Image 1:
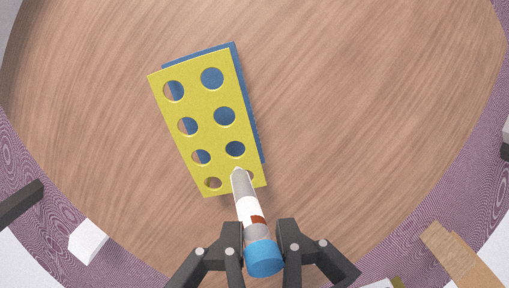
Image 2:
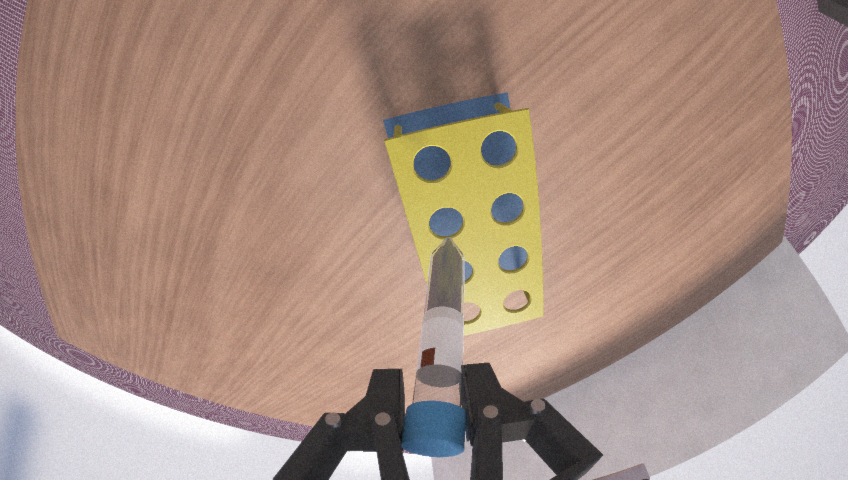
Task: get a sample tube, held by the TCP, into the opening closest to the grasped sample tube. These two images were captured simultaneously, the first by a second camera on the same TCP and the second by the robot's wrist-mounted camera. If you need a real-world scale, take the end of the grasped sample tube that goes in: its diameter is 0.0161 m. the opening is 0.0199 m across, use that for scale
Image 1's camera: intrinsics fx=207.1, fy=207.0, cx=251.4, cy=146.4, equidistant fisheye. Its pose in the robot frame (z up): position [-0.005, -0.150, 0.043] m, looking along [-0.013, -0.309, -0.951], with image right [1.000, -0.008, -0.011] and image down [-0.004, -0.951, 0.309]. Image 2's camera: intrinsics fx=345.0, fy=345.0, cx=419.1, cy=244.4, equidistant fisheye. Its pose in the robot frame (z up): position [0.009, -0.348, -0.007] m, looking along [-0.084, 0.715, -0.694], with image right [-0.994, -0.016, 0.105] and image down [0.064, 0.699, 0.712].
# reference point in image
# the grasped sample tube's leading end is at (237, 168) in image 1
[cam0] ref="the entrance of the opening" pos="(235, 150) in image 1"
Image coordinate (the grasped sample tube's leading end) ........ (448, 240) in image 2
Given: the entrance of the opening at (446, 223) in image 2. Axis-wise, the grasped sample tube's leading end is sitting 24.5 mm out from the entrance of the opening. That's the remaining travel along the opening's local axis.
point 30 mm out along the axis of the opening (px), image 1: (234, 168)
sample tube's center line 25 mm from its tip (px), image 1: (241, 183)
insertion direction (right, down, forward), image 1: [-0.05, -0.53, 0.85]
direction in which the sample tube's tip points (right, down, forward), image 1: [-0.20, -0.41, 0.89]
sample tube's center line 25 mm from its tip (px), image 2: (446, 274)
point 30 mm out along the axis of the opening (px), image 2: (453, 252)
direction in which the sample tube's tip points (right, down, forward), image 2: [0.10, -0.62, 0.78]
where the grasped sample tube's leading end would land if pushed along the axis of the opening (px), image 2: (443, 217)
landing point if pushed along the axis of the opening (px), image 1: (237, 153)
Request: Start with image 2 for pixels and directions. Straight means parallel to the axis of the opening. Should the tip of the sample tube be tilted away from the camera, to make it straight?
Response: Yes
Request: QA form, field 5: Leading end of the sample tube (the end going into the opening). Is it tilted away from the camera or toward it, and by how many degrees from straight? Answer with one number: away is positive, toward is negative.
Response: -4.5°
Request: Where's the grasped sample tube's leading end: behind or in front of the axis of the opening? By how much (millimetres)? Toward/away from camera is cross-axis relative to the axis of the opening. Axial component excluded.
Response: 4 mm in front
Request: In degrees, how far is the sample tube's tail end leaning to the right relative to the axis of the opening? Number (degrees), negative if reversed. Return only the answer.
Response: -10.0
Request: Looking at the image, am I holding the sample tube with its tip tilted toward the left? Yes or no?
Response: No
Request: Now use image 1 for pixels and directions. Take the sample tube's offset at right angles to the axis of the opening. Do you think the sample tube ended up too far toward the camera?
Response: No
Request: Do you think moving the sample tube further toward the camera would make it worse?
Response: No
